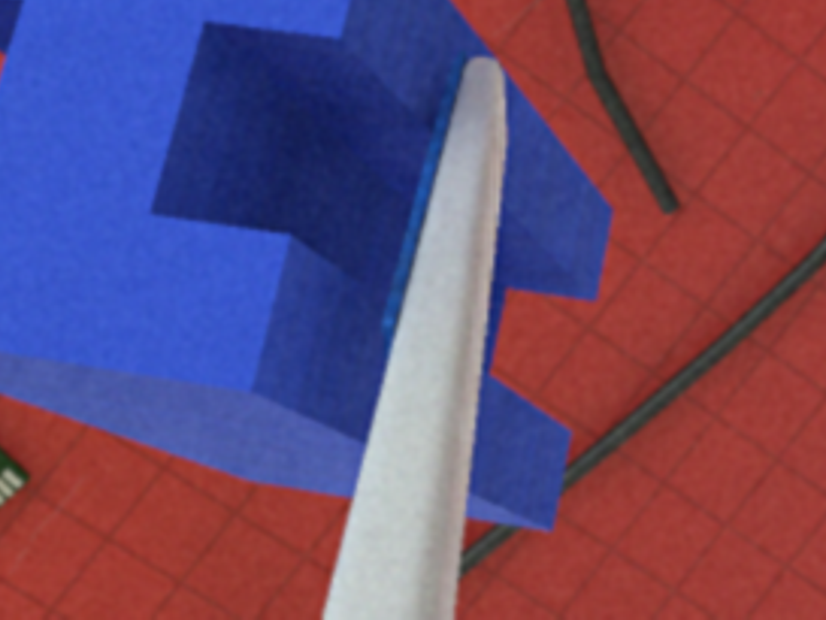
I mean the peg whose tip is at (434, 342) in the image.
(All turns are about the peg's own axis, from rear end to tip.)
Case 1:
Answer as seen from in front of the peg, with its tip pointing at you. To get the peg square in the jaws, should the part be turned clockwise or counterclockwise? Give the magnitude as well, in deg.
8.5 degrees clockwise
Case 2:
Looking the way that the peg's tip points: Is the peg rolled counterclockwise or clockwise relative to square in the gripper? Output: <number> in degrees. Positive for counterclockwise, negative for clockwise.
-8.5
